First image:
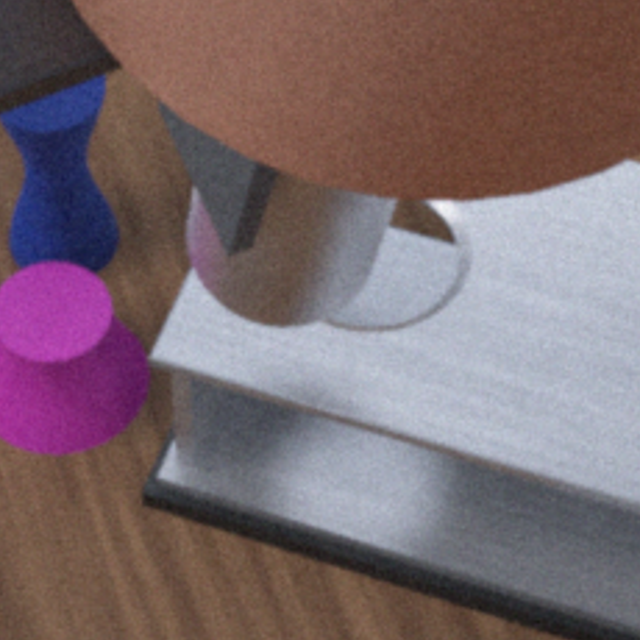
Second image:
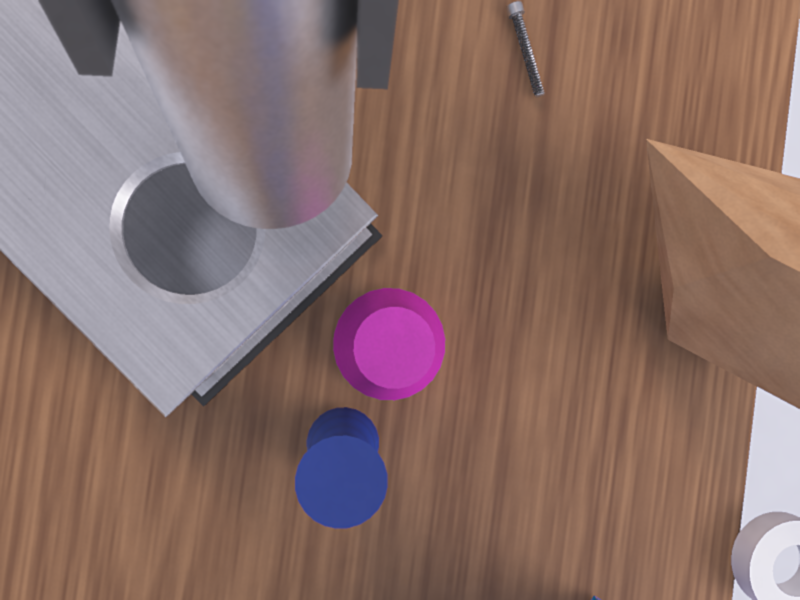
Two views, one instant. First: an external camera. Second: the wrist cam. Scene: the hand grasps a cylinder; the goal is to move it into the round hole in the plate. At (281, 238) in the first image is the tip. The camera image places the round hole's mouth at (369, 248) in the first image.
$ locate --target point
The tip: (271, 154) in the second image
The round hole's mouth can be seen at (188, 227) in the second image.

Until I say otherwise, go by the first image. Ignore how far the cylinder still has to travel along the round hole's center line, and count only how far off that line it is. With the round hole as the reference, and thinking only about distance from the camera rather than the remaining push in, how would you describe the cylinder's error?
Closer to the camera than the target
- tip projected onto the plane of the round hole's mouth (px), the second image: (285, 183)
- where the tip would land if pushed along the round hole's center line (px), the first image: (281, 340)
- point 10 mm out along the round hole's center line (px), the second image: (175, 221)

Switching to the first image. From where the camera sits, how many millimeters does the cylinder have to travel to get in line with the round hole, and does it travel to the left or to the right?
13 mm, to the right

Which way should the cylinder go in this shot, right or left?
It should go right.
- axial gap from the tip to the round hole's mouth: 26 mm
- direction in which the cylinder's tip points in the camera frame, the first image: [-0.03, 0.36, 0.93]
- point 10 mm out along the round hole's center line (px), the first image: (371, 209)

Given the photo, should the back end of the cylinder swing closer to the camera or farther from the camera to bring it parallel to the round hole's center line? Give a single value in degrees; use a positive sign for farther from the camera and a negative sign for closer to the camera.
+14

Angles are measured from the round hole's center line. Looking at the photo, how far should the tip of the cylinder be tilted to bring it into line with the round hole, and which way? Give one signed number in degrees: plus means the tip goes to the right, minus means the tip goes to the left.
6°

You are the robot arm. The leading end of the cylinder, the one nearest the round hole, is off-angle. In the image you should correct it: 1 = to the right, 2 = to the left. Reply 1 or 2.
1
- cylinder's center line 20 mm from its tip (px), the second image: (258, 85)
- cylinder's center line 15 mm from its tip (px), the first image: (292, 197)

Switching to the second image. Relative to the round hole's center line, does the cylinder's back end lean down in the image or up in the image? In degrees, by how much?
15 degrees up

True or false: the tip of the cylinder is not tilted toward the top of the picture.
True
